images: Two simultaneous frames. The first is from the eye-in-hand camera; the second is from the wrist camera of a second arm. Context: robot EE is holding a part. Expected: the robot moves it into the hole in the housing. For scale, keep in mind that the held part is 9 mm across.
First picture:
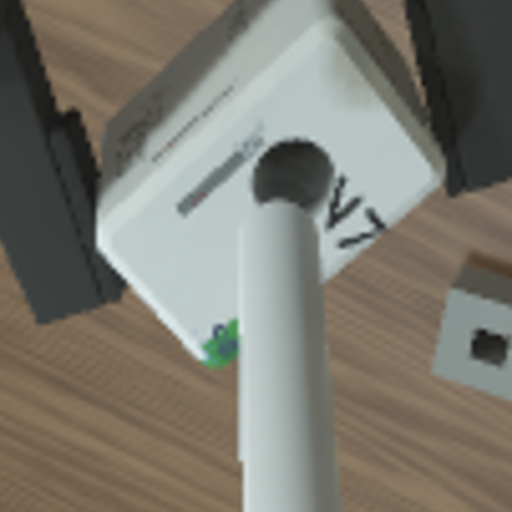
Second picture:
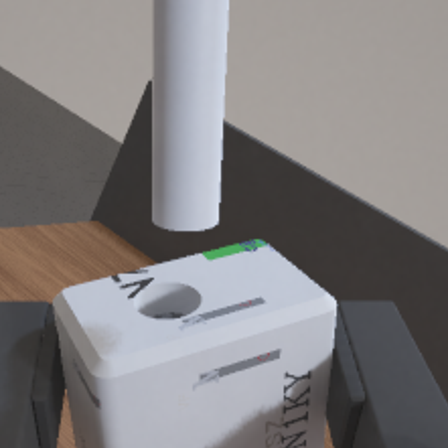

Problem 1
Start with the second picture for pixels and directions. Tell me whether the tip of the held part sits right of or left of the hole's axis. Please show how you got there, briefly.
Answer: Leading end at (185, 219), hole at (167, 300)
Gap along the axis ≈ 11.9 mm
Pushed straight in, it lands at (188, 294)
Its miss has a component of 20.8 px right
Scale that way ≈ 6.98 px/mm
Offset = 20.8 / 6.98 = 3.0 mm
=> Right

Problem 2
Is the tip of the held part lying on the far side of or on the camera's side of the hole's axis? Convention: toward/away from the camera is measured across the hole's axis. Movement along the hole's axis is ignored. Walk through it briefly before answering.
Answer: The second picture: leading end at (185, 219), hole at (167, 300)
The first picture: leading end at (278, 240), hole at (293, 183)
Let g be the gap along the axis, d the offset away from the second picture's camera, and s the offset to the right in the second picture
s ≈ 3.0 mm
In the second picture it looks 10.8 mm out along the axis: 0.84 g + 0.54 d - 0.01 s = 10.8
In the first picture it looks 5.4 mm out along the axis: 0.32 g + 0.94 d + 0.1 s = 5.4
Solving: g = 12.0 mm, d = 1.3 mm
=> Far side

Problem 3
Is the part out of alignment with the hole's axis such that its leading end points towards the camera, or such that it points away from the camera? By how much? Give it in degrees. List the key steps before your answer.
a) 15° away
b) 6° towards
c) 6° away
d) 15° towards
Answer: If it were straight, the part would be seen about 64° from end-on
It's seen about 70° from end-on
Its rear end leans 70 - 64 = 6° away from the camera, so its leading end points towards the camera
=> b

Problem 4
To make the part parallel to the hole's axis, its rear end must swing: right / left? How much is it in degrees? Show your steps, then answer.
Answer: Leading end at (185, 219)
20 mm back along its center line: (189, 66)
If it were straight, that would be at (179, 69)
The difference has a component of 10.4 px right
At about 8.22 px/mm, that's 10.4 / 8.22 = 1.3 mm
Its rear end leans asin(1.3 / 20) = 4° that way, so its leading end points left
=> 4° left
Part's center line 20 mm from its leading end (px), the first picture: (283, 334)
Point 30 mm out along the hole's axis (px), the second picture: (155, 90)
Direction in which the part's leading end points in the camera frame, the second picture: [-0.01, 0.90, 0.43]
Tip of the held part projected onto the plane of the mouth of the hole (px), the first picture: (272, 203)

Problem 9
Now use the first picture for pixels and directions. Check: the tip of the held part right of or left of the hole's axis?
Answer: Left

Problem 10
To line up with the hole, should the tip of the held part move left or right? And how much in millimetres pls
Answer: 2.8 mm right
